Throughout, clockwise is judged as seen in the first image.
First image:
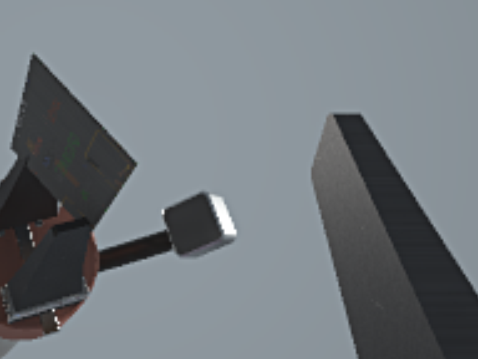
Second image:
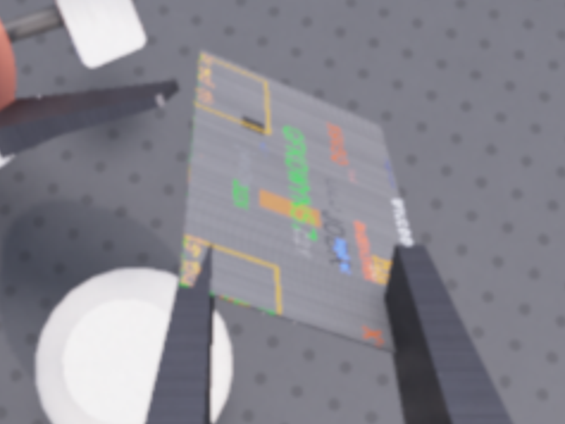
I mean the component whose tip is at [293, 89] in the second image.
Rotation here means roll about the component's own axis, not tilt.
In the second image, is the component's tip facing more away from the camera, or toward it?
Away
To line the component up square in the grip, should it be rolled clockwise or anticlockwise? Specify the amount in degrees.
25° clockwise
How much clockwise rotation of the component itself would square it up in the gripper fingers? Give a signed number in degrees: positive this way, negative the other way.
25
